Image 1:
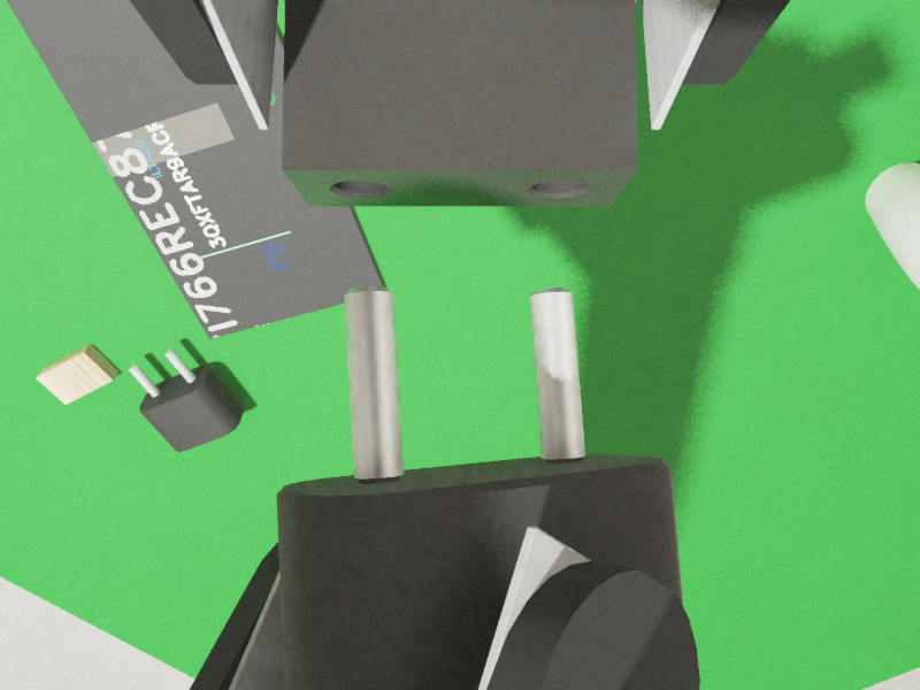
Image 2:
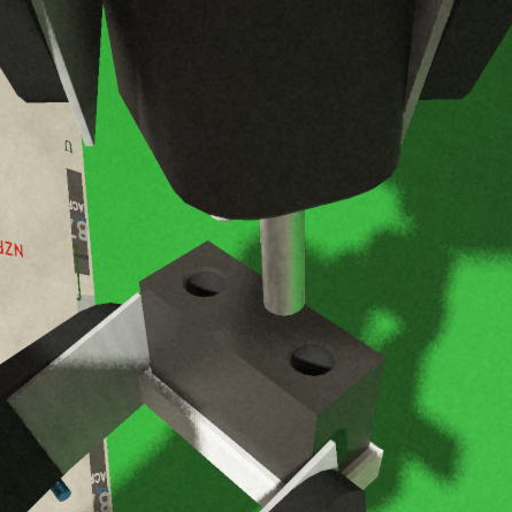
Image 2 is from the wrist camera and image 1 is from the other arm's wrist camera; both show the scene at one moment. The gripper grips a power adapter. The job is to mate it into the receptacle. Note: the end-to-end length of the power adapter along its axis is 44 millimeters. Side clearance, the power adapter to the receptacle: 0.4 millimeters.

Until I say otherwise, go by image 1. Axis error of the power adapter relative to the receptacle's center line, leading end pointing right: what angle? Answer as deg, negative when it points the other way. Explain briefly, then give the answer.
Leading end at (464, 290)
30 mm back along its center line: (486, 613)
If it were straight, that would be at (464, 613)
The difference has a component of 21.4 px right
At about 10.89 px/mm, that's 21.4 / 10.89 = 2.0 mm
Its tail end leans asin(2.0 / 30) = 4° that way, so its leading end points left
So: -4

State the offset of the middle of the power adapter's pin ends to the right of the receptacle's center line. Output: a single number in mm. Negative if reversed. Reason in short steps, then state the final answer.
Leading end at (464, 290), receptacle at (460, 189)
Gap along the axis ≈ 9.7 mm
Pushed straight in, it lands at (464, 189)
Its miss has a component of 4.6 px right
Scale that way ≈ 10.41 px/mm
Offset = 4.6 / 10.41 = 0.4 mm
So: 0.4

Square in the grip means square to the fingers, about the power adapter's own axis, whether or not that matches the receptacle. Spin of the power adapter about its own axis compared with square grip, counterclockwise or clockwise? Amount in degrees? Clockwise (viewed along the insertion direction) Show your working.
Across its leading end, its midline runs from (346, 289) to (568, 290)
Square in the fingers, that would run from (366, 281) to (542, 296)
So it's rolled about 20° counterclockwise
So: 20° counterclockwise

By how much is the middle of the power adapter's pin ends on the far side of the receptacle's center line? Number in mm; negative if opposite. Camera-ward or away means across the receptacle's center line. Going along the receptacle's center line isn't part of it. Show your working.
Image 1: leading end at (464, 290), receptacle at (460, 189)
Image 2: leading end at (253, 256), receptacle at (256, 317)
Let g be the gap along the axis, d the offset away from image 1's camera, and s the offset to the right in image 1
s ≈ 0.4 mm
In image 1 it looks 9.3 mm out along the axis: 0.96 g + 0.28 d = 9.3
In image 2 it looks -0.4 mm across the axis (right is positive): 0.7 d - 0.72 s = -0.4
Solving: g = 9.7 mm, d = -0.2 mm
So: -0.2

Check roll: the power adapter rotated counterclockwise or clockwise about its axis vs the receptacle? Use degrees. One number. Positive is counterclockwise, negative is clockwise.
-24

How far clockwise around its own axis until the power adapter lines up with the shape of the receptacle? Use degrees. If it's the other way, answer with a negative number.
-24
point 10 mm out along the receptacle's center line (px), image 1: (460, 293)
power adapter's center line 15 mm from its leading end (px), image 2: (246, 139)
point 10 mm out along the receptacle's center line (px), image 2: (256, 255)
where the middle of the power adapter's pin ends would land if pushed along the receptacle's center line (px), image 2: (252, 316)

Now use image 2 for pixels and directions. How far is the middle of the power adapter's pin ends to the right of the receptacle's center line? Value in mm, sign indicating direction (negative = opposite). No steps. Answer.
-0.4

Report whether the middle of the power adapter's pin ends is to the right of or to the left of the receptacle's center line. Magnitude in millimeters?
0.4 mm left
